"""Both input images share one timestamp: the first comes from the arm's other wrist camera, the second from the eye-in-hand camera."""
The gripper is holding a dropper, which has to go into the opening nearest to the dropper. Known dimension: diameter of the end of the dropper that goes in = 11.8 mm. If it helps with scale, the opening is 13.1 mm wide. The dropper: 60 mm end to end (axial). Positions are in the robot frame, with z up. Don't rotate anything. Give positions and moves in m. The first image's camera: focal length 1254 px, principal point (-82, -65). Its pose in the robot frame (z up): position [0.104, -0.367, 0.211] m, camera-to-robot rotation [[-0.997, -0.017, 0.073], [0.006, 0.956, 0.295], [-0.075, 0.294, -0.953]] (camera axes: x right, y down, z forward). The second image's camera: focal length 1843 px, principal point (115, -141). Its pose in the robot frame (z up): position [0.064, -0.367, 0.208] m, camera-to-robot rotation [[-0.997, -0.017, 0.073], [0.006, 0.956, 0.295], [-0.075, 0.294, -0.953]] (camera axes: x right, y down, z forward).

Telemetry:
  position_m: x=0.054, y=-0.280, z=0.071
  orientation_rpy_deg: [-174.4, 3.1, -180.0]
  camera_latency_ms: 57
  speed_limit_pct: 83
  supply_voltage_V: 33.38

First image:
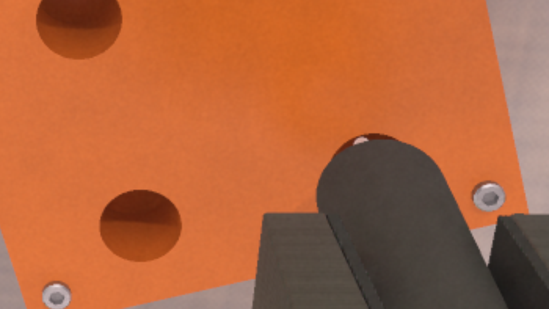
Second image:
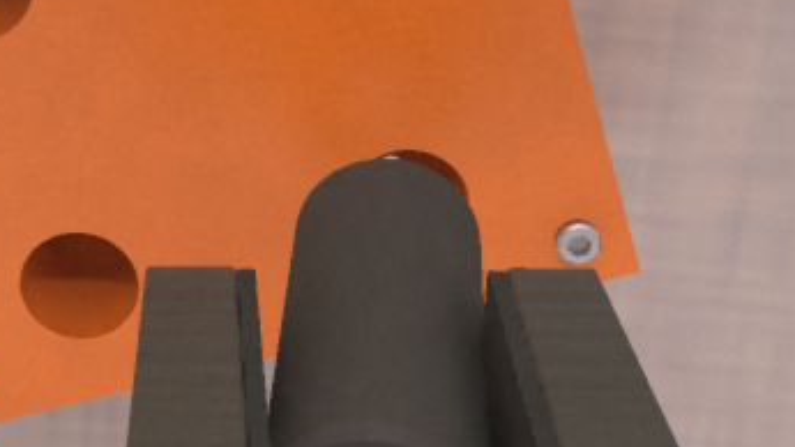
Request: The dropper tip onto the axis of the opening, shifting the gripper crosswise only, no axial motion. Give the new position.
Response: x=0.052, y=-0.275, z=0.071

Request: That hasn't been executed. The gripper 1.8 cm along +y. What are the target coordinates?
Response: x=0.054, y=-0.262, z=0.071
